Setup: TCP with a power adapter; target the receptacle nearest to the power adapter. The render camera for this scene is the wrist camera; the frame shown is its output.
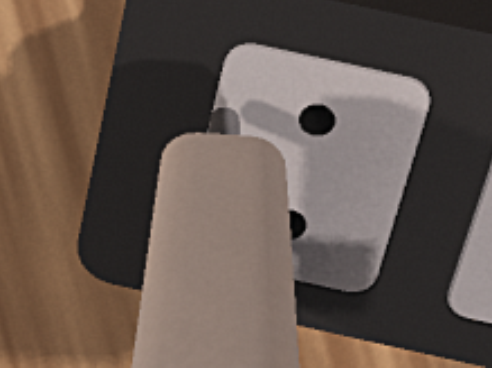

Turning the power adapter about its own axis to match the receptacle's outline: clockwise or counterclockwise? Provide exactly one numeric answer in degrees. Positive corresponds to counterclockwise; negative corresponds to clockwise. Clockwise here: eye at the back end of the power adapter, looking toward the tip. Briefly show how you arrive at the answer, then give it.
Across its tip, its midline runs from (208, 174) to (236, 175)
Matched to the receptacle, that would run from (209, 172) to (236, 178)
So it's rolled about 10° counterclockwise
Answer: -10
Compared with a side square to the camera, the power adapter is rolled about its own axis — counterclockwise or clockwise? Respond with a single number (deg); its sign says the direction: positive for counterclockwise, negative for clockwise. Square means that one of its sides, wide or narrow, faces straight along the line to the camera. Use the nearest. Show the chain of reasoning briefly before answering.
Across its tip, its midline runs from (208, 174) to (236, 175)
Square to the camera, that would run from (208, 174) to (236, 175)
So it's rolled about 0°
Answer: 0
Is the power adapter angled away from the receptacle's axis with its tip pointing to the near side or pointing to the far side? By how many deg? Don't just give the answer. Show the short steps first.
Tip at (222, 175)
30 mm back along its center line: (217, 326)
If it were straight, that would be at (217, 326)
The difference has a component of 0.0 px to the far side
At about 6.97 px/mm, that's 0.0 / 6.97 = 0.0 mm
Its back end leans asin(0.0 / 30) = 0° that way
Answer: 0°
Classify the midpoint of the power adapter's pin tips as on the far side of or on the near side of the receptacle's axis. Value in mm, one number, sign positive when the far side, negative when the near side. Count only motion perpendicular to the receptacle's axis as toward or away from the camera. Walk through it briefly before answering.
Tip at (222, 175), receptacle at (302, 173)
Gap along the axis ≈ 5.2 mm
Pushed straight in, it lands at (223, 154)
Its miss has a component of 18.4 px to the near side
Scale that way ≈ 5.69 px/mm
Offset = 18.4 / 5.69 = 3.2 mm
Answer: -3.2
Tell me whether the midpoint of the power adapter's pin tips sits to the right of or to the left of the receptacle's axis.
Left
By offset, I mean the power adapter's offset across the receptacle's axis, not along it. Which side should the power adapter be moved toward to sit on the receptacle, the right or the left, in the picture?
right
